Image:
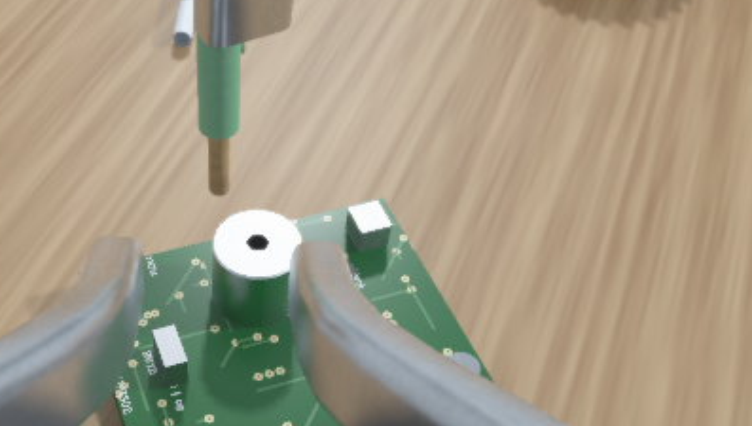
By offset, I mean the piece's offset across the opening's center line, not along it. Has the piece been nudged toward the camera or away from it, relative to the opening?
Toward it
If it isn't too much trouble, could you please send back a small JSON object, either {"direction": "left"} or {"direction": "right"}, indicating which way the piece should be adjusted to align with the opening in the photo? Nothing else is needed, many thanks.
{"direction": "right"}
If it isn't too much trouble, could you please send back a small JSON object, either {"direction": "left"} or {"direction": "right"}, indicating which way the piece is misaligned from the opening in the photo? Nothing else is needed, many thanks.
{"direction": "left"}
